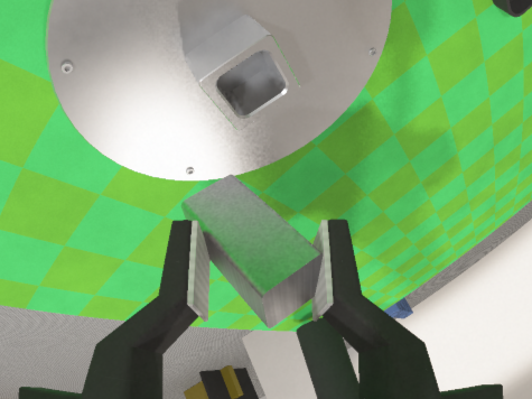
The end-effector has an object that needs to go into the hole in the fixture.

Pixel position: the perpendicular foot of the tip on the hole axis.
[307, 157]
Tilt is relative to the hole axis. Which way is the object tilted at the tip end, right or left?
Left
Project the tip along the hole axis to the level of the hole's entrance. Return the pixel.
[179, 127]
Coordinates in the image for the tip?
[213, 209]
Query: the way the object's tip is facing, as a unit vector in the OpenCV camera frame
[-0.60, -0.61, 0.53]
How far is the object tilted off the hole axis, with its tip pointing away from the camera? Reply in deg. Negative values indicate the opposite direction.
3
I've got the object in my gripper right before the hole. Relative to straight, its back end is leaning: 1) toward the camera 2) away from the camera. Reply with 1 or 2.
1
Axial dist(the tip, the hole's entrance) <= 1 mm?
no
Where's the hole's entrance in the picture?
[253, 85]
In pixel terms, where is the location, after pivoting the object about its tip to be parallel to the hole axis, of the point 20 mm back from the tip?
[236, 263]
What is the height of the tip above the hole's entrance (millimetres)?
42
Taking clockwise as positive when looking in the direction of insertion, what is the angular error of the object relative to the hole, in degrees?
25°
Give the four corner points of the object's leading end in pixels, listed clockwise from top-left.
[179, 202], [233, 172], [242, 214], [195, 243]
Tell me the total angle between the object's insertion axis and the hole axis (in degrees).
16
